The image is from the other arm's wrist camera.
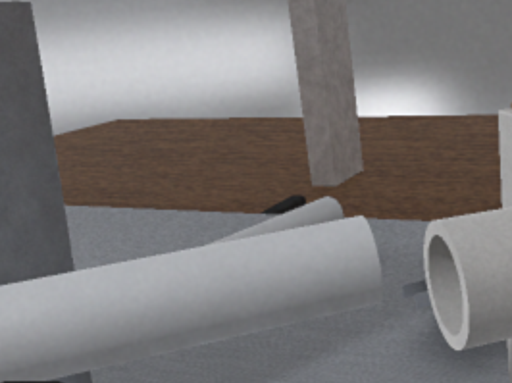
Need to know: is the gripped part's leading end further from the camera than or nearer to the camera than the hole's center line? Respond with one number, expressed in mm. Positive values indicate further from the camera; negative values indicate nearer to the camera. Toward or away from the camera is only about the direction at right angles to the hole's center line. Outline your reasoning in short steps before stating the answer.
Tip at x=370, y=259, hole at x=444, y=285
Gap along the axis ≈ 11.2 mm
Pushed straight in, it lands at x=416, y=250
Its miss has a component of 21.2 px further from the camera
Scale that way ≈ 1.22 px/mm
Offset = 21.2 / 1.22 = 17.4 mm
=> 17.4
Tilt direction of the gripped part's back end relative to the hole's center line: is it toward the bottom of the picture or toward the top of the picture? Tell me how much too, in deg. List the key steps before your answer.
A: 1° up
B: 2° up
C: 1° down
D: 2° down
Tip at x=370, y=259
50 mm back along its center line: x=139, y=308
If it were straight, that would be at x=138, y=302
The difference has a component of 6.5 px toward the bottom of the picture
At about 4.78 px/mm, that's 6.5 / 4.78 = 1.4 mm
Its back end leans asin(1.4 / 50) = 2° that way, so its tip points toward the top of the picture
=> D
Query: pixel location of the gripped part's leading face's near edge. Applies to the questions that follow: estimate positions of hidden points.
x=378, y=256
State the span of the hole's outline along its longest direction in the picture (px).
103 px
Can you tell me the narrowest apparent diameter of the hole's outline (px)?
29 px
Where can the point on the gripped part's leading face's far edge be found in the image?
x=362, y=261
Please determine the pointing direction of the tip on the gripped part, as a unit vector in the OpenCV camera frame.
[0.94, -0.19, 0.27]
